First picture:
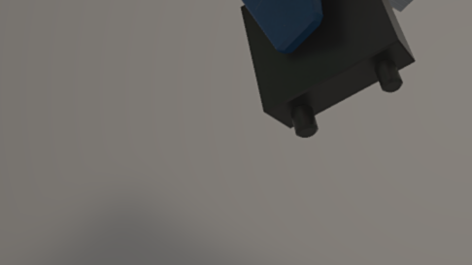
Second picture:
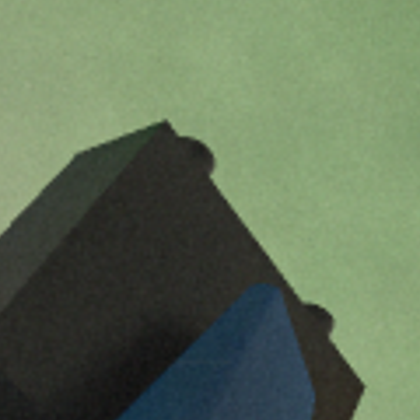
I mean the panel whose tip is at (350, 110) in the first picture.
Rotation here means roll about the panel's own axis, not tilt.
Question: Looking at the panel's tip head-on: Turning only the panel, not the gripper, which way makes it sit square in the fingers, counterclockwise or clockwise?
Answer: Counterclockwise
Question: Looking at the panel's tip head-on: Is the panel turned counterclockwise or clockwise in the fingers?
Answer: Clockwise
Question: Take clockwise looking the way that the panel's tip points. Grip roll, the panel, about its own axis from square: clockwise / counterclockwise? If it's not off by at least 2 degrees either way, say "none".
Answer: Counterclockwise
